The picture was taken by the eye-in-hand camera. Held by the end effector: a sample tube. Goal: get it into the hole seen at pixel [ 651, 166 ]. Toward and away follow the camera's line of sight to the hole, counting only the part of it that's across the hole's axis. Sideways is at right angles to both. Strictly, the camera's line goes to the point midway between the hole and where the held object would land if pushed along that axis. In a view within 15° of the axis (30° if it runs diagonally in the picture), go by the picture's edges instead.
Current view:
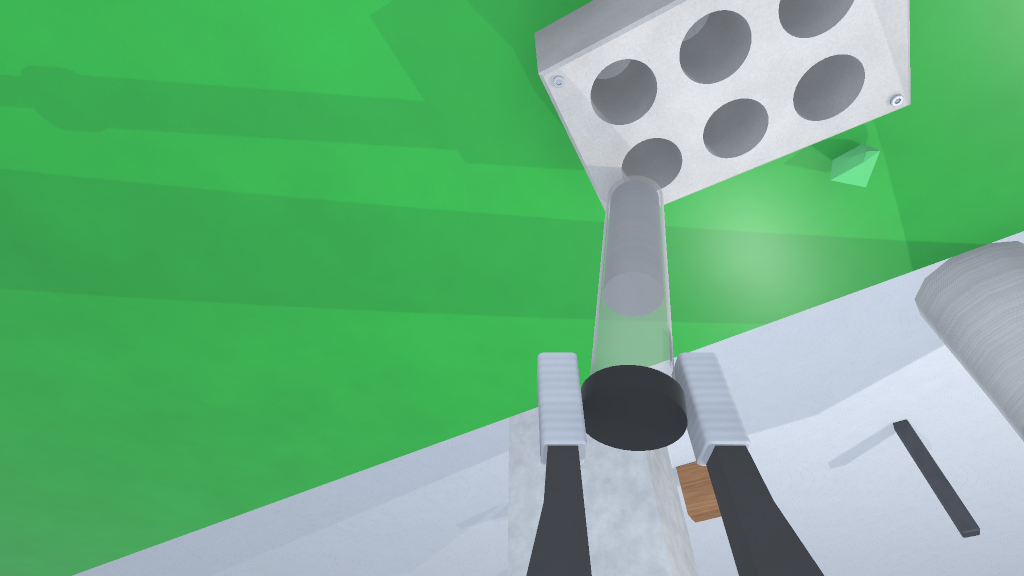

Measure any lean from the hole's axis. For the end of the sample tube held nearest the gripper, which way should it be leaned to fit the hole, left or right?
right
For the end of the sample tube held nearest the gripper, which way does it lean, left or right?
left
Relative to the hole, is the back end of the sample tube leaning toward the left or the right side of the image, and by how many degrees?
Toward the left side, 9 degrees
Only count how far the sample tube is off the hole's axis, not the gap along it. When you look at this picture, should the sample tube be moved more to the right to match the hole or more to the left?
right
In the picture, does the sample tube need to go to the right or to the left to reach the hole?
It needs to go to the right.
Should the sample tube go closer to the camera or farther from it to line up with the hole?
Closer
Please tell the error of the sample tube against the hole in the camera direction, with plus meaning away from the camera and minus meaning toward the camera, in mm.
+8.9 mm
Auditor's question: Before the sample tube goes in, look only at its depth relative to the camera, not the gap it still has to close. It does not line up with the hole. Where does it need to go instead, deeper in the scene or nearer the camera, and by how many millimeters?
Nearer the camera, 8.9 mm
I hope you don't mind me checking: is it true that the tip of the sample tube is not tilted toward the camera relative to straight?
Yes
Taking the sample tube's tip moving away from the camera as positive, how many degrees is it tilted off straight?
5°
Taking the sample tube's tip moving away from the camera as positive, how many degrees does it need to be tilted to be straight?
-5°
